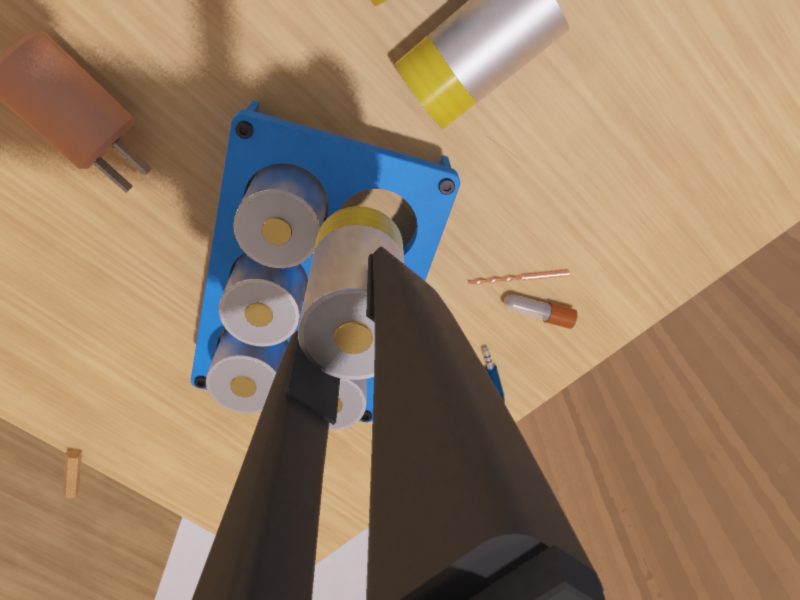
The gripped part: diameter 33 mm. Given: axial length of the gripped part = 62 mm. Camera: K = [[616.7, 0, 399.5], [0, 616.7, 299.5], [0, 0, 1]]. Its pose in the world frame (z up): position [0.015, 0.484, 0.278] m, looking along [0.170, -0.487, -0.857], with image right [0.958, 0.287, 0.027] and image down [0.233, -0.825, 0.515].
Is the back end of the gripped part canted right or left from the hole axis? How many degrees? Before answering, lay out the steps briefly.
Tip at (359, 246)
50 mm back along its center line: (354, 316)
If it were straight, that would be at (354, 316)
The difference has a component of 0.0 px left
At about 3.21 px/mm, that's 0.0 / 3.21 = 0.0 mm
Its back end leans asin(0.0 / 50) = 0° that way
Final answer: 0°
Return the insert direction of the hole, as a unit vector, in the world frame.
[0.00, 0.00, -1.00]
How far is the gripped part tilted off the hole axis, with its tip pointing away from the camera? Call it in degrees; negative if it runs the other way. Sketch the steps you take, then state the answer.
If it were straight, the gripped part would be seen about 26° from end-on
It's seen about 26° from end-on
Its back end leans 26 - 26 = 0°
Final answer: 0
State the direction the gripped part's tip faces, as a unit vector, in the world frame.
[0.00, 0.00, -1.00]
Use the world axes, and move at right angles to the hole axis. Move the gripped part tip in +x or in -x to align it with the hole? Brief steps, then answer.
Move right ≈ 6.5 mm, along [0.97, 0.23, 0.00]
Move away from the camera ≈ 5.8 mm, along [0.23, -0.97, 0.00]
x: 6.5 × 0.97 + 5.8 × 0.23 = 7.6 mm
Final answer: +x
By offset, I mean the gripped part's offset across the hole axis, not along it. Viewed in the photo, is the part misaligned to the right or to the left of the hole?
Left
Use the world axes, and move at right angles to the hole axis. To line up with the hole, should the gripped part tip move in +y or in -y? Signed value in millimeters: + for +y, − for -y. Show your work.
Move right ≈ 6.5 mm, along [0.97, 0.23, 0.00]
Move away from the camera ≈ 5.8 mm, along [0.23, -0.97, 0.00]
y: 6.5 × 0.23 + 5.8 × -0.97 = -4.1 mm
Final answer: -4.1
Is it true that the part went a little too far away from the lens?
No
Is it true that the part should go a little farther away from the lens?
Yes
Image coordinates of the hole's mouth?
(376, 228)
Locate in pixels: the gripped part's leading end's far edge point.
(358, 283)
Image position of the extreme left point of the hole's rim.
(335, 226)
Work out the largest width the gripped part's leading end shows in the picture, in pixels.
86 px
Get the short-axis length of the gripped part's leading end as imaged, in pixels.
77 px
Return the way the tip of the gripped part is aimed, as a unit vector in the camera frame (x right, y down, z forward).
[-0.03, -0.52, 0.86]
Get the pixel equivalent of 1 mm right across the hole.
2.3
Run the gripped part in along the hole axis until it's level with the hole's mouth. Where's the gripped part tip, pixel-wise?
(361, 215)
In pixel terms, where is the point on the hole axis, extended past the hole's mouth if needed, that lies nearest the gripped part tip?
(376, 260)
